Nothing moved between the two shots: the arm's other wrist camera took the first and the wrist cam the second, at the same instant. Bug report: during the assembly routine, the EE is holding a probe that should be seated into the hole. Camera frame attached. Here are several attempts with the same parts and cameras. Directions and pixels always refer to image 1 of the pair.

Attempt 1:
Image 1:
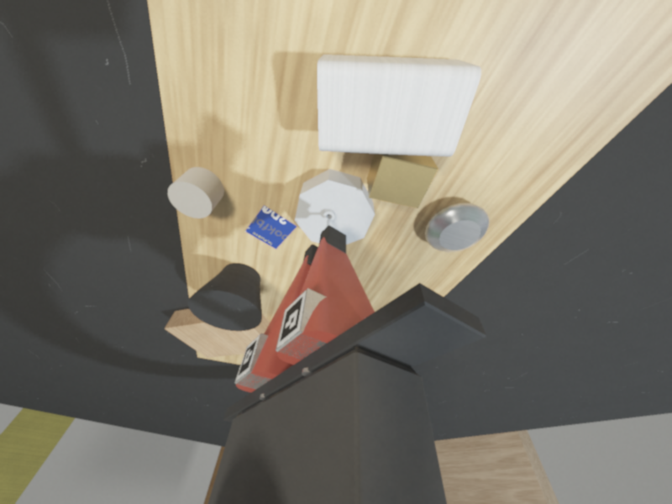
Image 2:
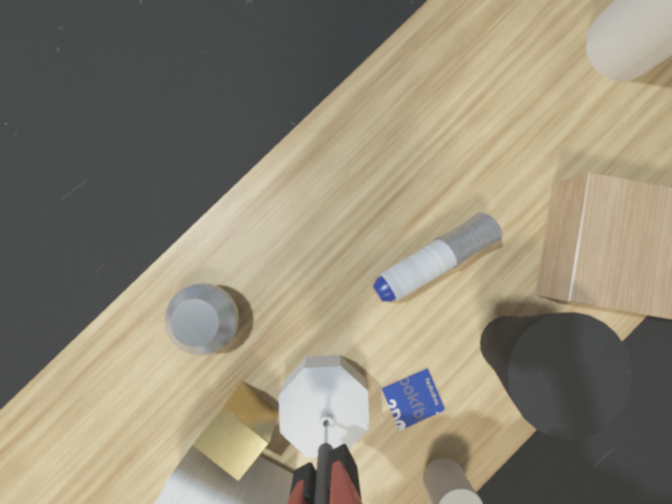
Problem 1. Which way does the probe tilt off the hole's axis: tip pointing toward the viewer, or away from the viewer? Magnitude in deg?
0.0 degrees

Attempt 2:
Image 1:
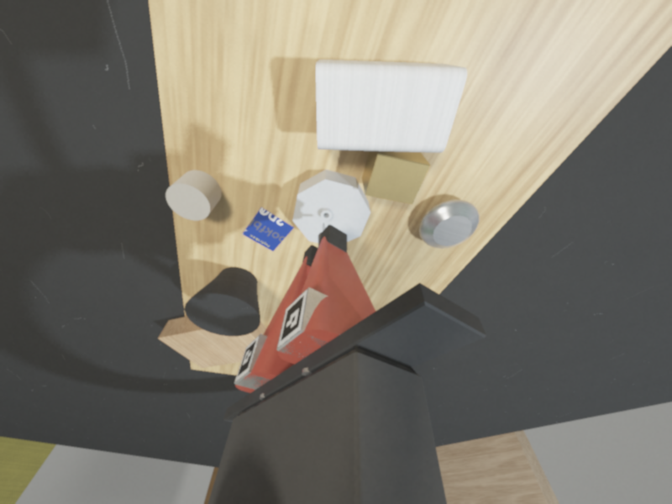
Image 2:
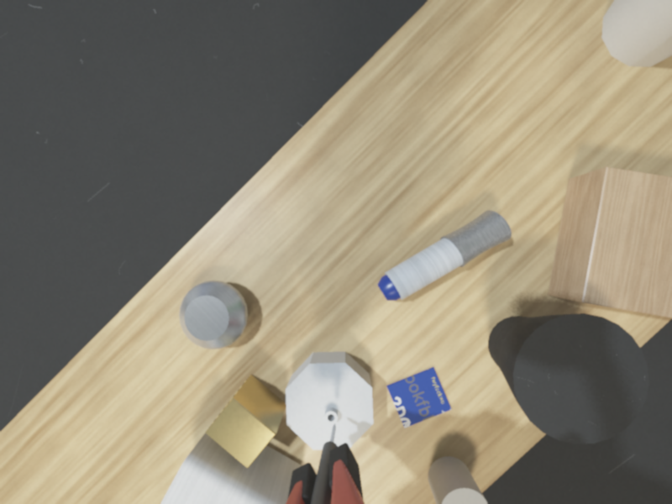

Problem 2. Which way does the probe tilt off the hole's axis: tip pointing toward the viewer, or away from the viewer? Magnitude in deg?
away, 3.6 degrees

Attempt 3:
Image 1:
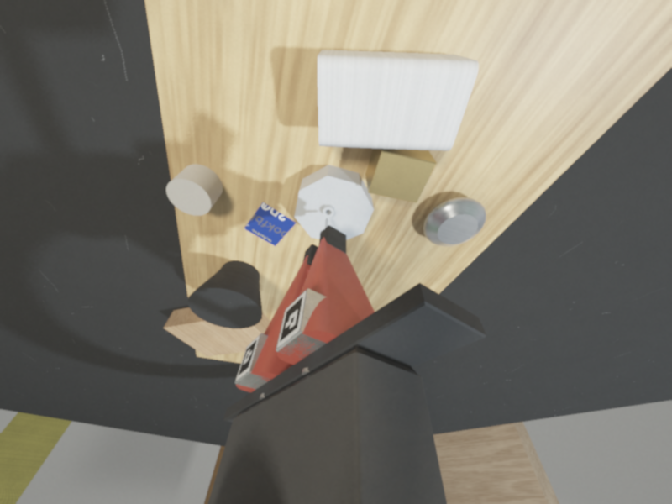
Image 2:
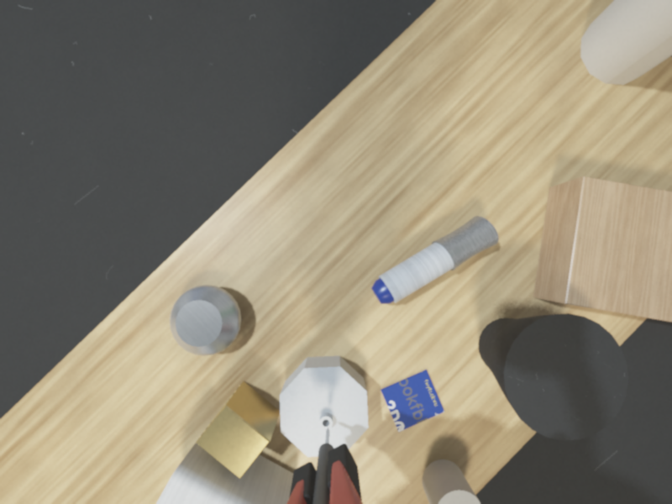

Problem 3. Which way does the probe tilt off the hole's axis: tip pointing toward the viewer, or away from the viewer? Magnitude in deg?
toward, 0.3 degrees

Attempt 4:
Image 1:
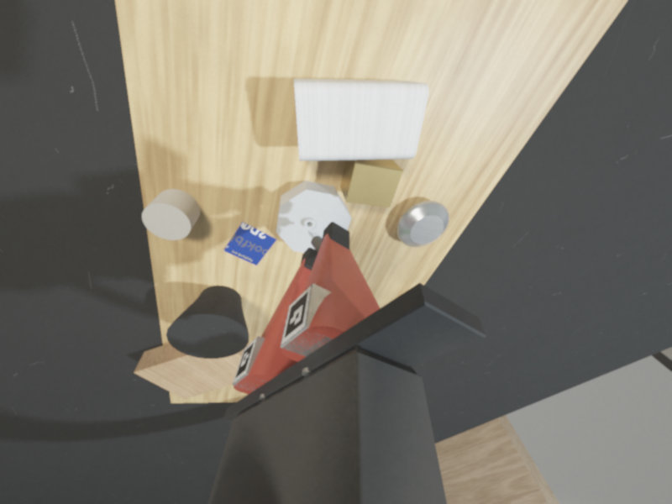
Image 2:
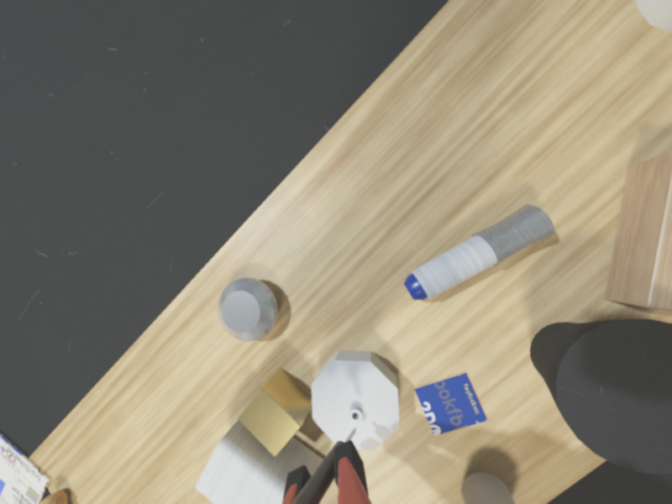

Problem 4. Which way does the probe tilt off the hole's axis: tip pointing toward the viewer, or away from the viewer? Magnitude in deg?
away, 7.5 degrees

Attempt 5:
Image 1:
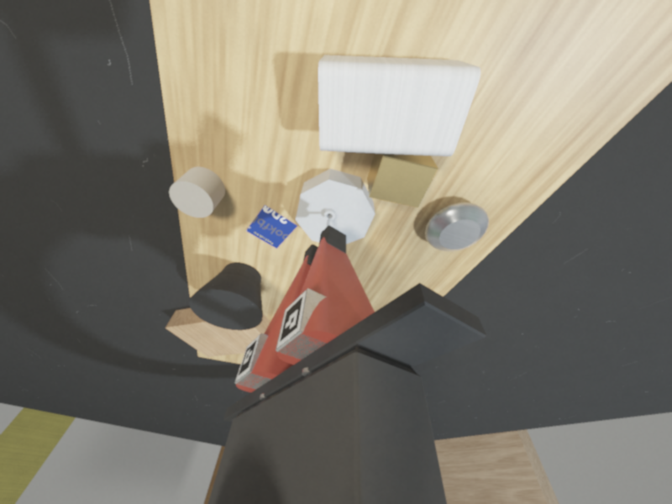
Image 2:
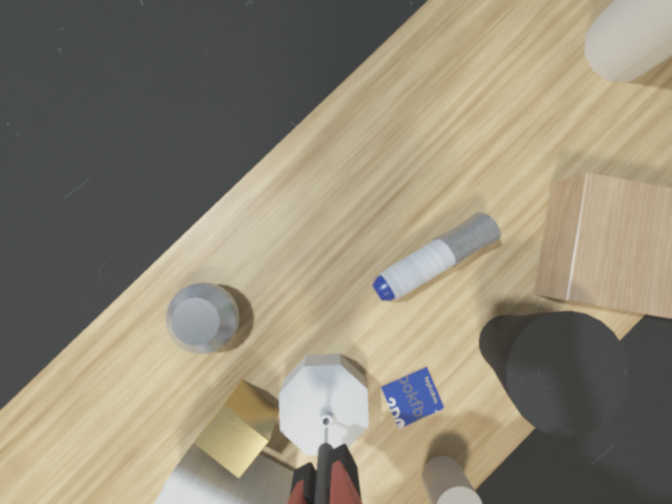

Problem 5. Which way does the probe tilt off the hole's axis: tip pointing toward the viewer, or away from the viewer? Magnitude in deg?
away, 0.1 degrees
